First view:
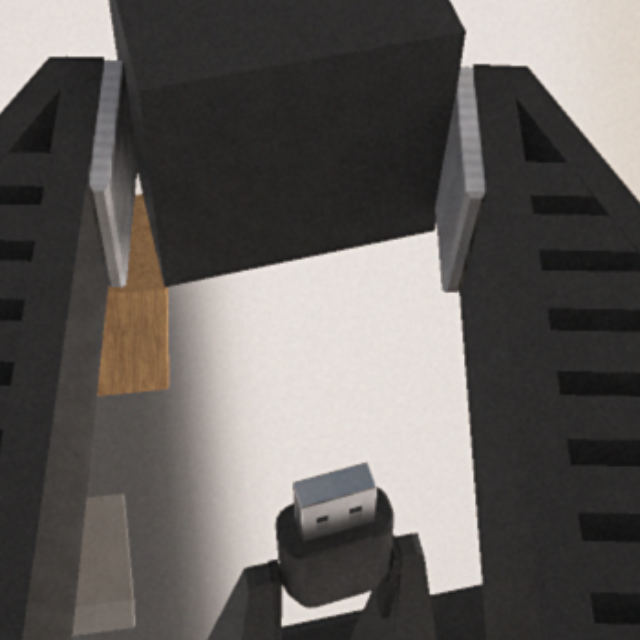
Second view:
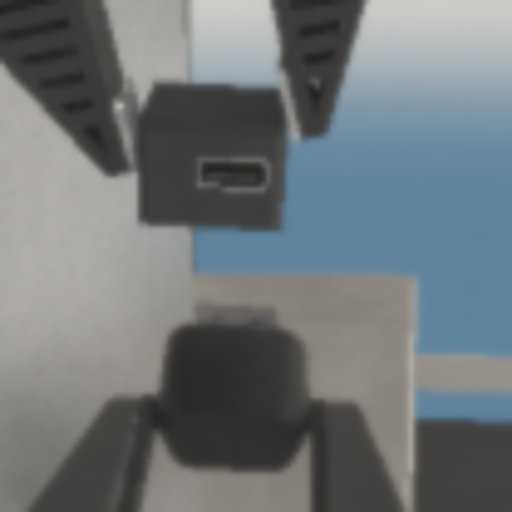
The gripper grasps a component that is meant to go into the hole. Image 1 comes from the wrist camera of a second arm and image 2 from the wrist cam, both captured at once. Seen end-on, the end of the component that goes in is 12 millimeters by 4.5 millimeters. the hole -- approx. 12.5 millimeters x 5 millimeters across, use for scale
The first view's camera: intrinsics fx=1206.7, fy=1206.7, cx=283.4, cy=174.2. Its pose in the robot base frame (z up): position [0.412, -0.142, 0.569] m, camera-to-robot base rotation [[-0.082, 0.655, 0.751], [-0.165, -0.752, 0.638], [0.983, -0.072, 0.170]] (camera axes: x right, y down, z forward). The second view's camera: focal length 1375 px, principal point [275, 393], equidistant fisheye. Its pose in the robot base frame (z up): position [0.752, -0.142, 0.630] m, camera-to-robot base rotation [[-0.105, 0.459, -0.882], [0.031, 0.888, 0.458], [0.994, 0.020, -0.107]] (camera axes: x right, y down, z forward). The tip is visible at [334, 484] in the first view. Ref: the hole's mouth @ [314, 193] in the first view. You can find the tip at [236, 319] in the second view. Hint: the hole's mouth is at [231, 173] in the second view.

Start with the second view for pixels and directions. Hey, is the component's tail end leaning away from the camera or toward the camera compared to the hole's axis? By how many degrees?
Toward, 0.8 deg

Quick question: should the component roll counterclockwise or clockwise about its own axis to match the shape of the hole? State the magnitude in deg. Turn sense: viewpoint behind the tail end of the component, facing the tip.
Counterclockwise, 1.3 deg

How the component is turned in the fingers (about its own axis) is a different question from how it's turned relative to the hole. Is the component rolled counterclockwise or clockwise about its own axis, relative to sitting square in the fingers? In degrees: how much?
Clockwise, 3.8 deg

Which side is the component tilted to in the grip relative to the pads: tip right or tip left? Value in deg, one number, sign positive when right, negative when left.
-1.9

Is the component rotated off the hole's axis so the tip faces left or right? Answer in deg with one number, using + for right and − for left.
-1.7

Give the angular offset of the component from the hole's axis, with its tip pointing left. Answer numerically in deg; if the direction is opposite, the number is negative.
1.7

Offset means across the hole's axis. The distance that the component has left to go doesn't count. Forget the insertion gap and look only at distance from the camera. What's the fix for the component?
Move it away from the camera.

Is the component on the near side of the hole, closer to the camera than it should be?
Yes

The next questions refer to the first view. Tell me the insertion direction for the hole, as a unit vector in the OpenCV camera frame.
[0.00, -0.65, -0.76]

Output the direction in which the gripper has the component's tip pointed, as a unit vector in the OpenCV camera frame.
[-0.03, -0.65, -0.76]

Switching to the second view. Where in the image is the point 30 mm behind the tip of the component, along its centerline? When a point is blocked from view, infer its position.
[233, 419]

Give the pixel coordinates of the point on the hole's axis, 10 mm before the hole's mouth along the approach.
[229, 191]

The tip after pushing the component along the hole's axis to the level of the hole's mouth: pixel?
[254, 169]

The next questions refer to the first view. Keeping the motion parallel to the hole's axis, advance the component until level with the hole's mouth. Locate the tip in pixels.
[354, 194]
